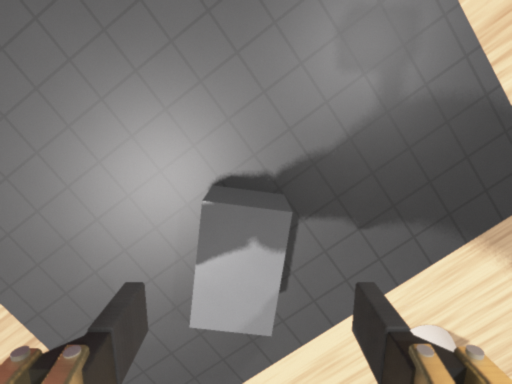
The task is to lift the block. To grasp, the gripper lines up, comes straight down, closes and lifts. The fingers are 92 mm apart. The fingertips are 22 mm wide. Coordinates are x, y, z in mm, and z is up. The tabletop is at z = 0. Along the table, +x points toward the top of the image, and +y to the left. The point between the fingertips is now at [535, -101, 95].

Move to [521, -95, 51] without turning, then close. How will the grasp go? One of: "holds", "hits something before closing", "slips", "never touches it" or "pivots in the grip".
never touches it

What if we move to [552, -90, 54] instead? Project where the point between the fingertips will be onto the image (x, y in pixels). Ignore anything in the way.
[231, 237]

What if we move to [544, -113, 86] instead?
[275, 277]
